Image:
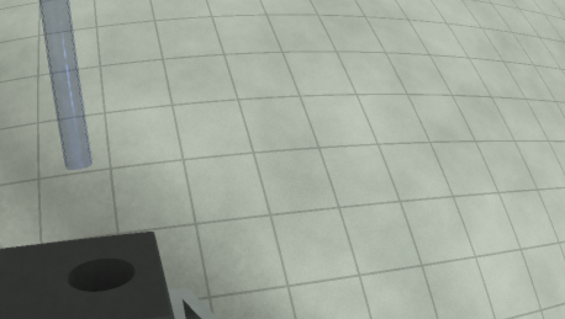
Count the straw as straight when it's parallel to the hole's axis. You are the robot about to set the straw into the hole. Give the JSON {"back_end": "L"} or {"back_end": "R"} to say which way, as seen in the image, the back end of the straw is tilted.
{"back_end": "L"}
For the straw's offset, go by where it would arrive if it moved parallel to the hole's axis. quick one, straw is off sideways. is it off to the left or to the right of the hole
to the left
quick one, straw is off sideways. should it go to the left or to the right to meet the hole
to the right
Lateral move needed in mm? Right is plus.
1 mm
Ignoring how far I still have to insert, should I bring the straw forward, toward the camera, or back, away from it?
I should bring it back.
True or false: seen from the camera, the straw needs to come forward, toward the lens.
False
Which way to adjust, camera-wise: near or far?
Far.
